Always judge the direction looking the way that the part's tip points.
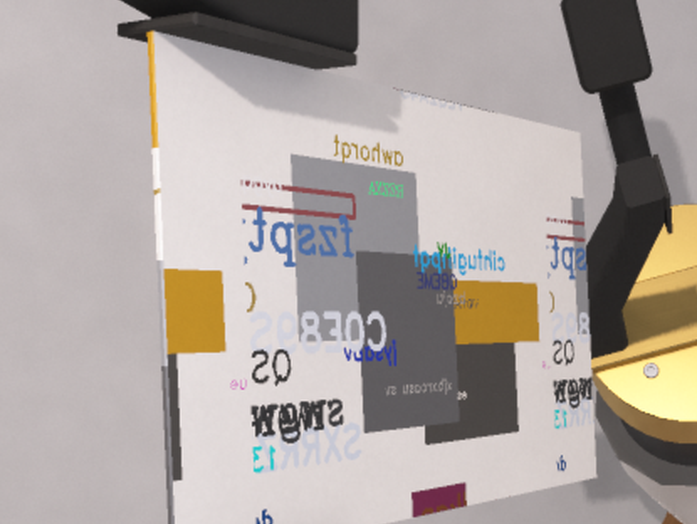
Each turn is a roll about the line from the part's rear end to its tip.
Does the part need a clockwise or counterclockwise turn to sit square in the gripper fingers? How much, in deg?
clockwise, 4°

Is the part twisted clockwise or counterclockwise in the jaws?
counterclockwise
